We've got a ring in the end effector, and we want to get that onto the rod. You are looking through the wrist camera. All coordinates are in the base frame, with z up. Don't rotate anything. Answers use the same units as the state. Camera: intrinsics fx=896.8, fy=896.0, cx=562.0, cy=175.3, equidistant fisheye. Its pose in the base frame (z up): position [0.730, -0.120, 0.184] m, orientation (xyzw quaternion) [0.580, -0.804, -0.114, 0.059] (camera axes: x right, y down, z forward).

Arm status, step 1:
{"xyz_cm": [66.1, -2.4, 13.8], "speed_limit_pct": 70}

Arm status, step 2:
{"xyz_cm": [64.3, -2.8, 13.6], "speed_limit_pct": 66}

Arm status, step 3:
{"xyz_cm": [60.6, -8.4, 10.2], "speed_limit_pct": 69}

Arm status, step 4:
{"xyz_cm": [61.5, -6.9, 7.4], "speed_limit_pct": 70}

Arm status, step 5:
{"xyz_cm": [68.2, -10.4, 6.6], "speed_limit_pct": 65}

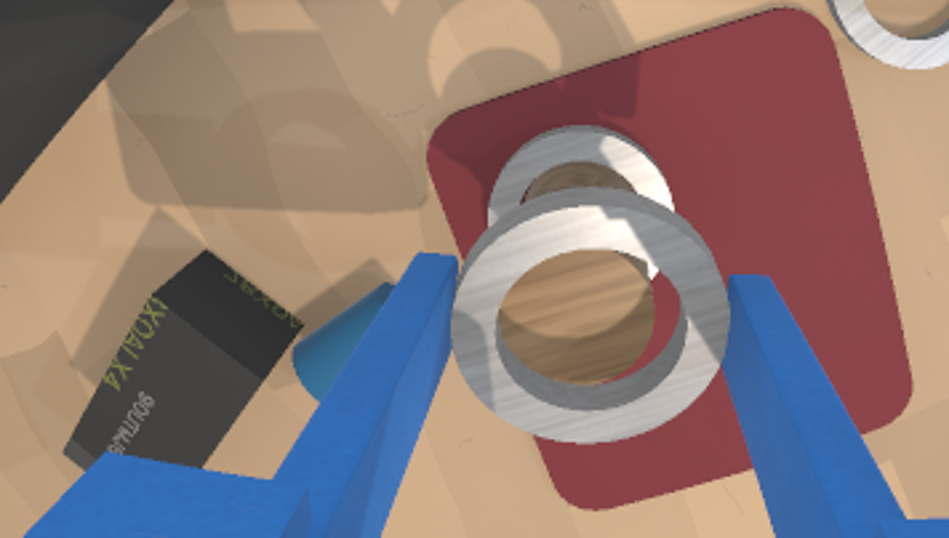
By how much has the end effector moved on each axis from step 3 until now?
[7.6, -2.0, -3.6]
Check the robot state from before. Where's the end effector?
[68.2, -10.4, 6.6]
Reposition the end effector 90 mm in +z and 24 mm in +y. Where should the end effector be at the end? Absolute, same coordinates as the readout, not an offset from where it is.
[68.2, -8.0, 15.6]
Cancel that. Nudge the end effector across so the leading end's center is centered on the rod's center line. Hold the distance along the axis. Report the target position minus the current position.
[-0.4, 0.4, 0.0]
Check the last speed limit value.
65%
